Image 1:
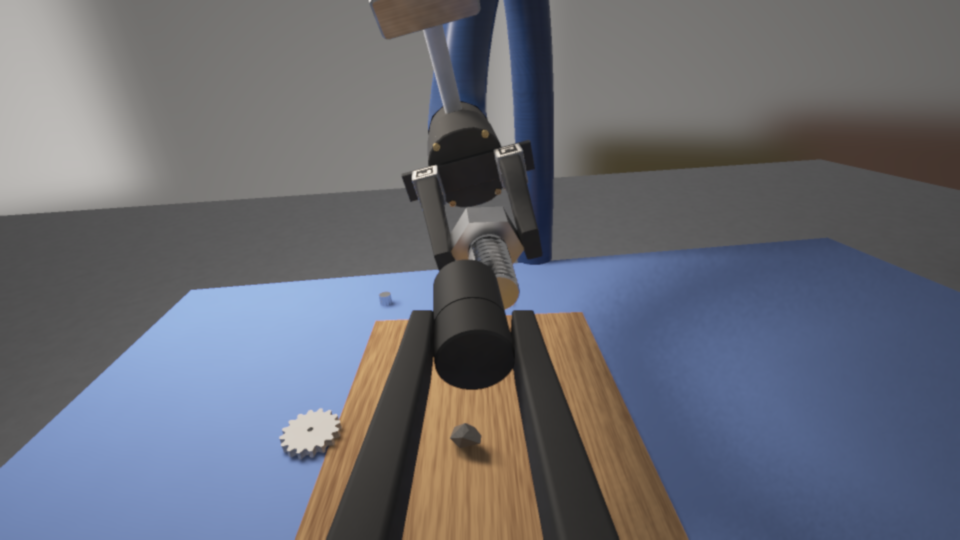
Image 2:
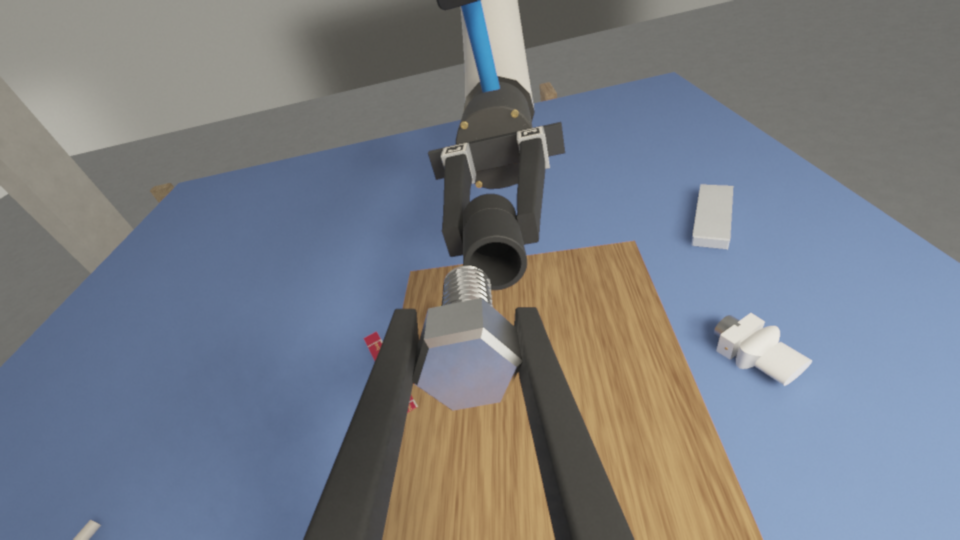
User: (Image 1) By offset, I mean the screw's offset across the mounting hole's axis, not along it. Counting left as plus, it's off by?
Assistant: -12 mm
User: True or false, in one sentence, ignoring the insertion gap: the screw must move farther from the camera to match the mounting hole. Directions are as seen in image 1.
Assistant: False, it must not move farther from the camera.
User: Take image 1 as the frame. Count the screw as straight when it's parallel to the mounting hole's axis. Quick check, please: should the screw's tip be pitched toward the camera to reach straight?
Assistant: Yes
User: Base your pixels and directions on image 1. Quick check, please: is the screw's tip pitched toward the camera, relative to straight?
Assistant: No
